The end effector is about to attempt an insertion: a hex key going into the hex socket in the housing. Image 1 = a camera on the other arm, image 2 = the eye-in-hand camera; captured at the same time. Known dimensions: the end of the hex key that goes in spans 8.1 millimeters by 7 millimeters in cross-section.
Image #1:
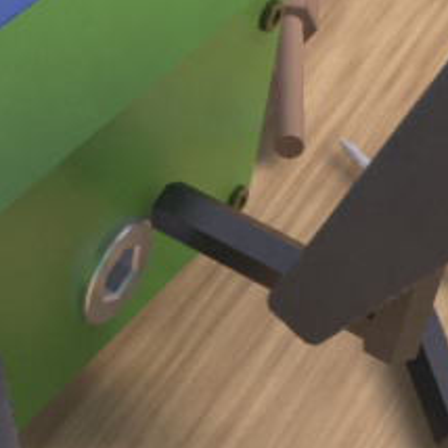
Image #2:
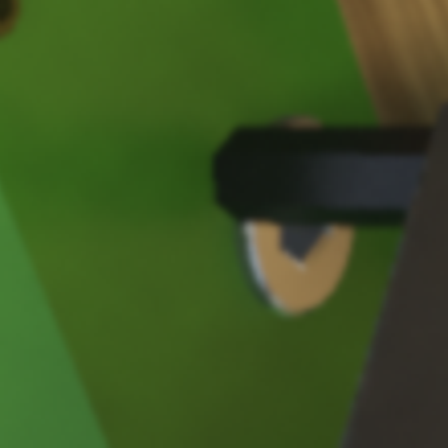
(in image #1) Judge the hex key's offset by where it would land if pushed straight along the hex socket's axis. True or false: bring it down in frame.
True
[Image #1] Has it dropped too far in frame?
No
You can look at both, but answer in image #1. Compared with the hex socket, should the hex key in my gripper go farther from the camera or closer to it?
It should go closer to the camera.
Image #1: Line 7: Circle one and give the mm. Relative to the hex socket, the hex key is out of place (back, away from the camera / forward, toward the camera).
Back, away from the camera, 1.1 mm
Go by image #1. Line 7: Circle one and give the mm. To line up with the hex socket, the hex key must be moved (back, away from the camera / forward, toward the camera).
Forward, toward the camera, 1.1 mm
